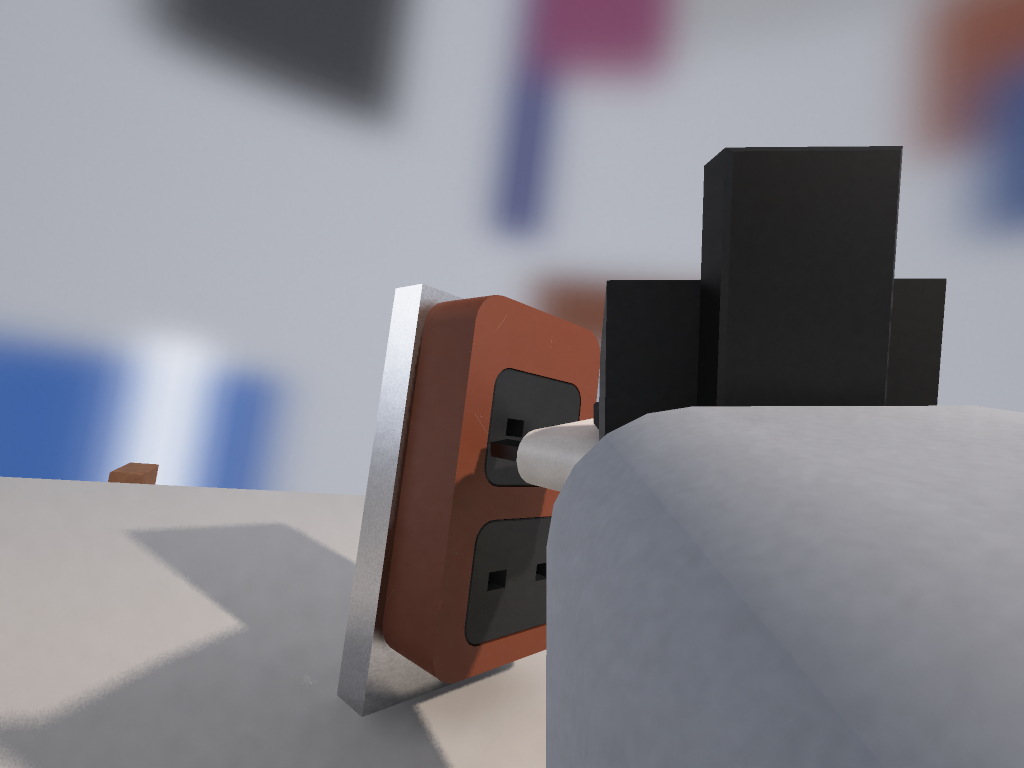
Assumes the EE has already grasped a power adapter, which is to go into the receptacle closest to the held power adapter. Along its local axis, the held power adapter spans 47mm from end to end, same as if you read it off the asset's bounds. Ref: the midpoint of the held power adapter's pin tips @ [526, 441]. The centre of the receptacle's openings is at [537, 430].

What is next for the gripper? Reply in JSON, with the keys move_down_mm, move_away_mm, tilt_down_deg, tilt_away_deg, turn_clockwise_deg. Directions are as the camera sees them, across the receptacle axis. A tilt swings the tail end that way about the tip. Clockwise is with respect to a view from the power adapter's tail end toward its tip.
{"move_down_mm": -3.6, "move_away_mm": 10.1, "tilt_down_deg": -1, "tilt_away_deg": 6, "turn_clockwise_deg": 13}
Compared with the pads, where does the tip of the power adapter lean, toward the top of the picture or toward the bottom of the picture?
down
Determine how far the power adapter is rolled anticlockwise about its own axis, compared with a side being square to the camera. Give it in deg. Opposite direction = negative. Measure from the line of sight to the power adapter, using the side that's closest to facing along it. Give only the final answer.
16
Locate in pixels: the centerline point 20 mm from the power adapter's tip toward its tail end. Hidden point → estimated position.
[575, 449]
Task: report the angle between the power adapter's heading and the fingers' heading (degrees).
41°
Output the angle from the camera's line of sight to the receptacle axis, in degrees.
50°
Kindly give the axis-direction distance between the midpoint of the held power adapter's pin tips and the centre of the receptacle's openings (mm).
4 mm
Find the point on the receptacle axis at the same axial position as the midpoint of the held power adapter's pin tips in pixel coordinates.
[548, 432]
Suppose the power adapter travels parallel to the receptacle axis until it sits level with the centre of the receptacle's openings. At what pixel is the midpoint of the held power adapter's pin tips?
[515, 439]
